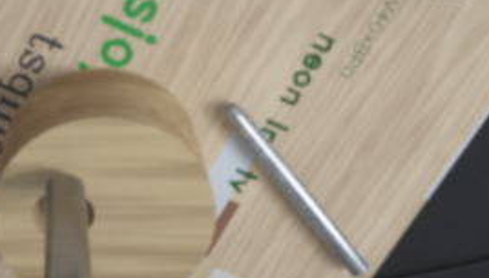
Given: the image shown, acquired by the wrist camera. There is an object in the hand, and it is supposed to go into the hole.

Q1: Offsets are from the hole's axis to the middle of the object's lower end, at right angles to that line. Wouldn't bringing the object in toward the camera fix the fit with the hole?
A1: No
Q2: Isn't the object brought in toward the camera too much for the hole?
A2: Yes
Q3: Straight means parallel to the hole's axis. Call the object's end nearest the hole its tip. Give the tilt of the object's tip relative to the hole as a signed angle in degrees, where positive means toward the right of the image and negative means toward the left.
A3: -2°
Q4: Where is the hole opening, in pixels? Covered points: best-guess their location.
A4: (63, 214)
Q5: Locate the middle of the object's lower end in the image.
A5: (64, 181)
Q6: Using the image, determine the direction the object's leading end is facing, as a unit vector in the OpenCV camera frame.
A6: [-0.03, -0.37, 0.93]
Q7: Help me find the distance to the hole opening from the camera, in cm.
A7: 24.5 cm
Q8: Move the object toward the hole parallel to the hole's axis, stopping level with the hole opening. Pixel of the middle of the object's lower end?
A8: (64, 177)
